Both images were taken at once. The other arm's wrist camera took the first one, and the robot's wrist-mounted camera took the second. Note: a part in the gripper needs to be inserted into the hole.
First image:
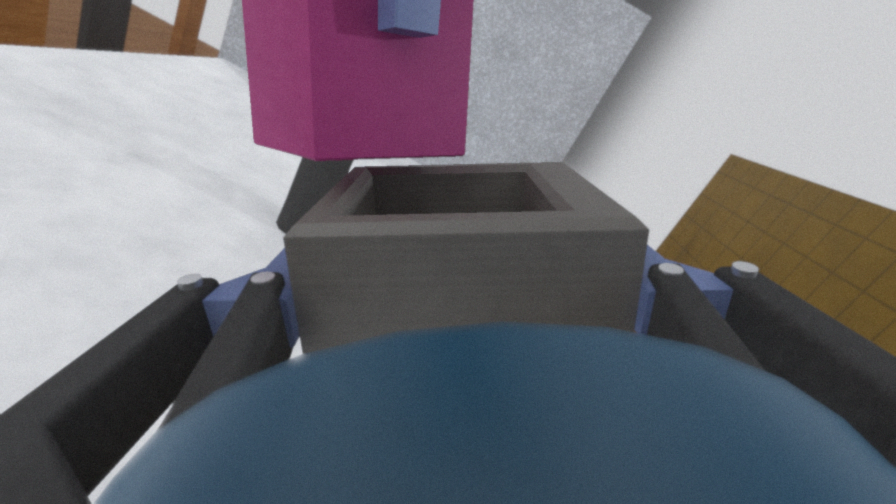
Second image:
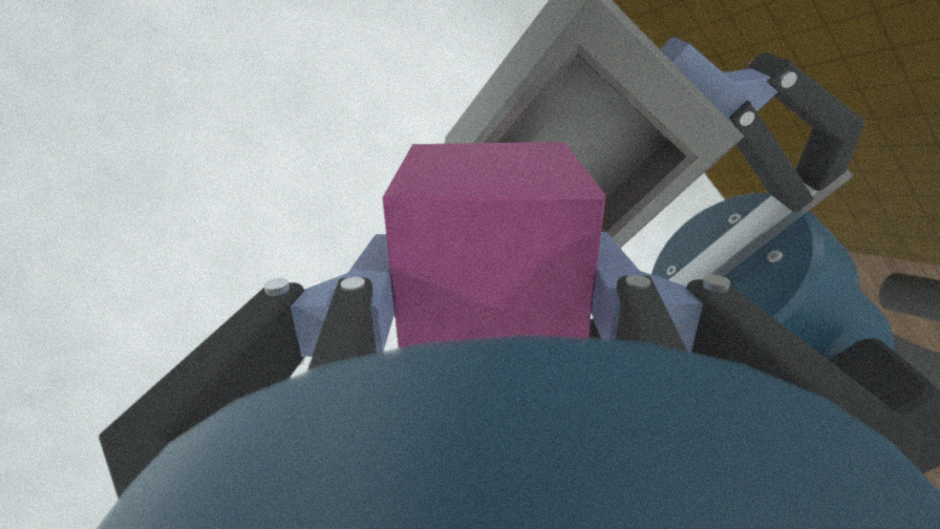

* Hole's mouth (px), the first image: (448, 184)
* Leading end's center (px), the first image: (357, 150)
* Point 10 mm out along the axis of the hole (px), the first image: (447, 146)
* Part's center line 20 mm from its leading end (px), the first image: (356, 78)
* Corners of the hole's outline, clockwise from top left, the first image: (371, 169), (525, 165), (563, 208), (335, 213)
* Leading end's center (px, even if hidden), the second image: (488, 213)
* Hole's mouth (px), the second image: (578, 171)
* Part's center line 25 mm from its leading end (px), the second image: (489, 246)
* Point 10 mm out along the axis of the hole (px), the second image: (585, 183)
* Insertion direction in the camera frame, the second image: [0.00, -0.53, 0.85]
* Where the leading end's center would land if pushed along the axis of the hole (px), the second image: (487, 204)
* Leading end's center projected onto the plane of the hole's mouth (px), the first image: (359, 174)
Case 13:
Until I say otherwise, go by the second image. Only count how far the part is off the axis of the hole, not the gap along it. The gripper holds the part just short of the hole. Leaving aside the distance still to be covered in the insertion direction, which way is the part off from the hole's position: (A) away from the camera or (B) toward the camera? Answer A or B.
A
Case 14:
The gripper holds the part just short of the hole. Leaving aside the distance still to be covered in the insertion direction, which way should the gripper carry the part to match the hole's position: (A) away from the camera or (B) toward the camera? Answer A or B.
B
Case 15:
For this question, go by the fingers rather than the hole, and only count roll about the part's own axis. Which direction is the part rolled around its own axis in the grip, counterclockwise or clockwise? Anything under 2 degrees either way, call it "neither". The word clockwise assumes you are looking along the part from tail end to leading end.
neither
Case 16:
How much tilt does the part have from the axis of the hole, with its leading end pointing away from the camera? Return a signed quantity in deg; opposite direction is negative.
6
